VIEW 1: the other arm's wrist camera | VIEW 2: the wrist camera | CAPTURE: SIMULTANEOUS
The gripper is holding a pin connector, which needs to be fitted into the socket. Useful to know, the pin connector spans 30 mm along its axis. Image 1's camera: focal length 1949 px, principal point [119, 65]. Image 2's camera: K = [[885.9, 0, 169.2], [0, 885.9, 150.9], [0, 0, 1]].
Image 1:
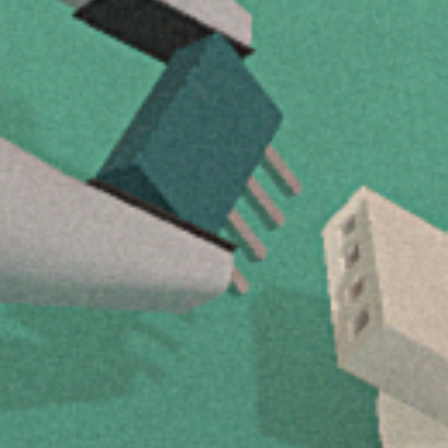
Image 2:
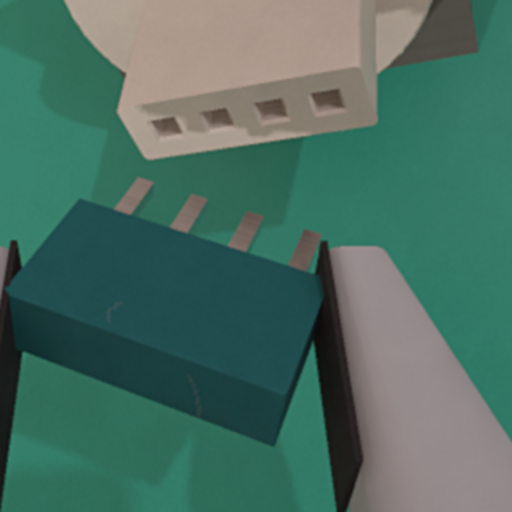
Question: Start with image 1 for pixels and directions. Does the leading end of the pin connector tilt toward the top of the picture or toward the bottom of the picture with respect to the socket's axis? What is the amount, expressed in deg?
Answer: down, 20°
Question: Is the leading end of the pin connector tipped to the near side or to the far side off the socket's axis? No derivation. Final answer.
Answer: far side
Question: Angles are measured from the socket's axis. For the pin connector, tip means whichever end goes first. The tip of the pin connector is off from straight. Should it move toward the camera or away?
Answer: toward
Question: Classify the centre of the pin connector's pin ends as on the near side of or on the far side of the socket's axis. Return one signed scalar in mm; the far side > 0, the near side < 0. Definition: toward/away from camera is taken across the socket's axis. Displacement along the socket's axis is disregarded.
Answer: 4.2
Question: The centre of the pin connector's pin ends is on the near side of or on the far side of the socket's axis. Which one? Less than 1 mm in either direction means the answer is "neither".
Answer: far side
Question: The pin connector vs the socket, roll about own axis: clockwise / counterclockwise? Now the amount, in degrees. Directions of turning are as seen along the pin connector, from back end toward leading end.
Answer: clockwise, 22°
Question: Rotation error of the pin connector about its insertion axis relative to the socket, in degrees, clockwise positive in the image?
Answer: +22
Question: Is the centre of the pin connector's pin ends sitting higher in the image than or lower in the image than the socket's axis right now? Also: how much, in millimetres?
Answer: lower, 2.0 mm
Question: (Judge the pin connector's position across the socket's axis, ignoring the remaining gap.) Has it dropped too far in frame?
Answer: Yes
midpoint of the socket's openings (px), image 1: [351, 273]
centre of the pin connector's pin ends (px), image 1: [268, 240]
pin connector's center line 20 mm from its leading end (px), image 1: [196, 150]
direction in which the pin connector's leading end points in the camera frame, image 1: [0.59, 0.75, 0.31]
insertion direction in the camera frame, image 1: [0.83, 0.48, 0.29]
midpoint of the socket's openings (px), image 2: [244, 116]
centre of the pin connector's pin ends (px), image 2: [226, 211]
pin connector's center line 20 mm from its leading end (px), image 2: [171, 306]
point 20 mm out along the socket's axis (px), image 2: [230, 230]
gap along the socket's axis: 13.7 mm
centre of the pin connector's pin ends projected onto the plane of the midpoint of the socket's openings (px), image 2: [235, 137]
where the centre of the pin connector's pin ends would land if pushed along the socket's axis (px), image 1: [336, 278]
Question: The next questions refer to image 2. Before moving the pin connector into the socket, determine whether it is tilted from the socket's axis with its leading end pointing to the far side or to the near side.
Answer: far side
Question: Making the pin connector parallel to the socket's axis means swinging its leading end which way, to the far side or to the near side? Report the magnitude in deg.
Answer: near side, 15°
